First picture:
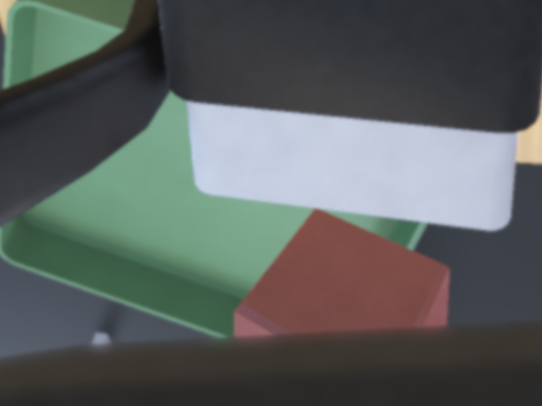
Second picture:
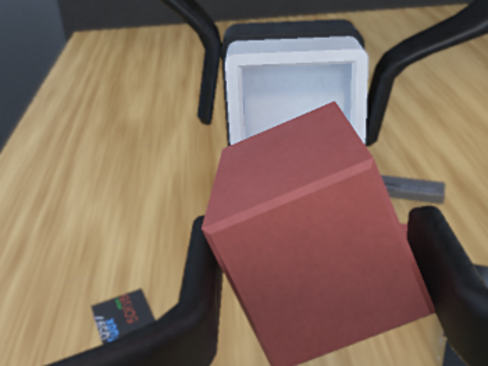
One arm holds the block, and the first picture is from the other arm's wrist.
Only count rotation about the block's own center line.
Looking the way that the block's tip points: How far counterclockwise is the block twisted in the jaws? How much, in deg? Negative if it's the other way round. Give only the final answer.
21.4

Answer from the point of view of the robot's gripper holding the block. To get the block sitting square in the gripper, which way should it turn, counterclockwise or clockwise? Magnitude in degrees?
clockwise, 21.4 deg
